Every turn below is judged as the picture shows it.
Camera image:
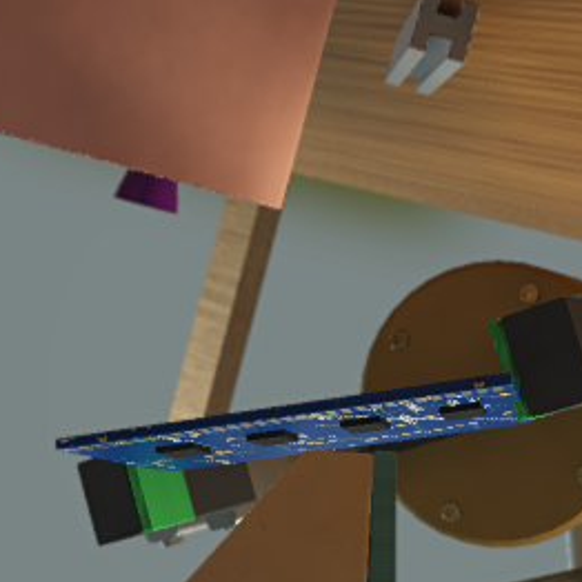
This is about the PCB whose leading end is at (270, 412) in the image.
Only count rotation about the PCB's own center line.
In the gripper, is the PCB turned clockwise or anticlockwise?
clockwise
